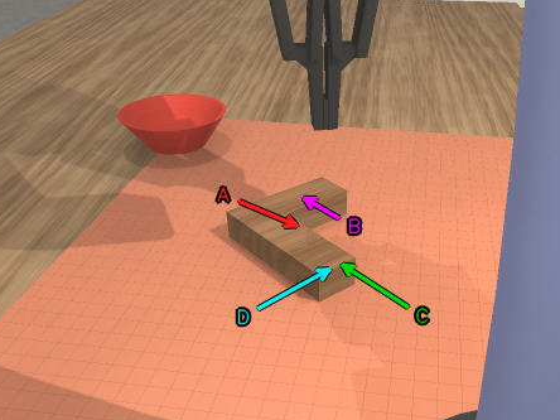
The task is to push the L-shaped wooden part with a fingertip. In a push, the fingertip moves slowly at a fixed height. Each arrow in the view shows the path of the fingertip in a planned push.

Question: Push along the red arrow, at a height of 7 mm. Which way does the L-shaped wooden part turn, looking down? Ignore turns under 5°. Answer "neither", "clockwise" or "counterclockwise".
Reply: clockwise
